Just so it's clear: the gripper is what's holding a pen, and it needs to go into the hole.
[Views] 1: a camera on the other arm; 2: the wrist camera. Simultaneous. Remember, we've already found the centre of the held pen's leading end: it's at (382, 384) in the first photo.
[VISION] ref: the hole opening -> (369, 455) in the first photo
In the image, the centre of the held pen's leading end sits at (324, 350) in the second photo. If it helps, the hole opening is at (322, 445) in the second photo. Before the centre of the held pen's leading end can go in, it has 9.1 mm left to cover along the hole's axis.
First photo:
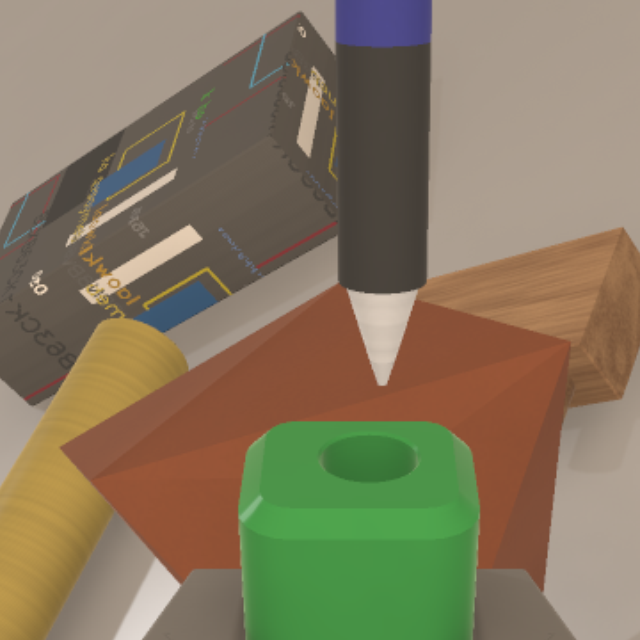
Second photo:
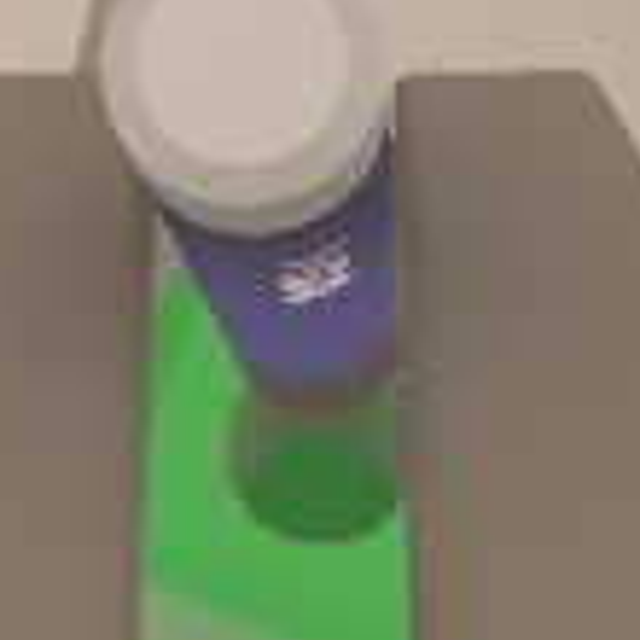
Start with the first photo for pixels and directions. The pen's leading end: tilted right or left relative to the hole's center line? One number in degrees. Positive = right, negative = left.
0
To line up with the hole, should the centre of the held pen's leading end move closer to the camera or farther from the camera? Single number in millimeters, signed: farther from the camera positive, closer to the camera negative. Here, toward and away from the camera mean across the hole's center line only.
+2.7
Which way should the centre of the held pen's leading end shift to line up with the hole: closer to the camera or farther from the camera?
farther
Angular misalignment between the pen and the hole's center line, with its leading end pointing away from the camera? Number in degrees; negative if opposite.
-6
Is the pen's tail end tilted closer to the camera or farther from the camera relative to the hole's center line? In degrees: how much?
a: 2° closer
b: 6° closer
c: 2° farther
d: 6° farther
d
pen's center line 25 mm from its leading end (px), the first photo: (383, 100)
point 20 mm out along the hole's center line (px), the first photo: (370, 259)
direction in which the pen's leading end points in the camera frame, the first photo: [0.00, 0.90, 0.44]
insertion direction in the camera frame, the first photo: [0.00, 0.85, 0.53]
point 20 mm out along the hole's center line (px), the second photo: (327, 370)
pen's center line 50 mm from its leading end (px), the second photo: (288, 224)
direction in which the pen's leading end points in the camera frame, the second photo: [0.03, 0.17, 0.98]
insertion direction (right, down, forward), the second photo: [-0.01, 0.27, 0.96]
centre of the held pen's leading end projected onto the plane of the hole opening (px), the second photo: (322, 385)
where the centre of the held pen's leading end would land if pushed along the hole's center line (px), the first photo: (381, 470)
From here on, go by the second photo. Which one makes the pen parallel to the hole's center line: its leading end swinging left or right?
left
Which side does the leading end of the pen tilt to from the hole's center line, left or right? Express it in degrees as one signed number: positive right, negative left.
+2
